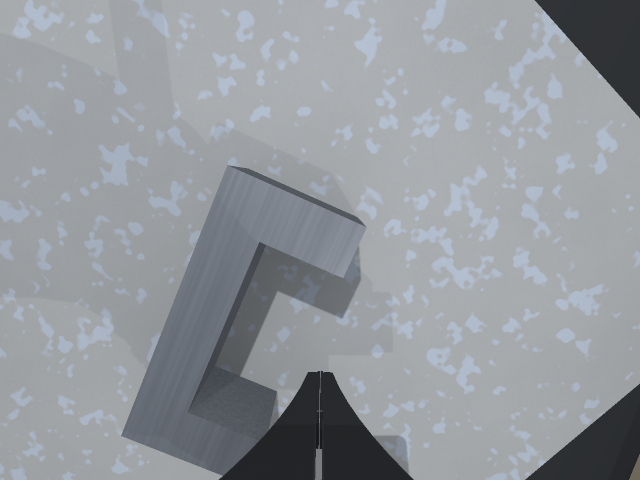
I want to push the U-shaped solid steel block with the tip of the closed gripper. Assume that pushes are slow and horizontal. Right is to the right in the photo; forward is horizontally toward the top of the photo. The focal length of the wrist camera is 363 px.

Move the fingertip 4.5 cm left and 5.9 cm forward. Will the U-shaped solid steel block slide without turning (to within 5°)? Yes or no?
No
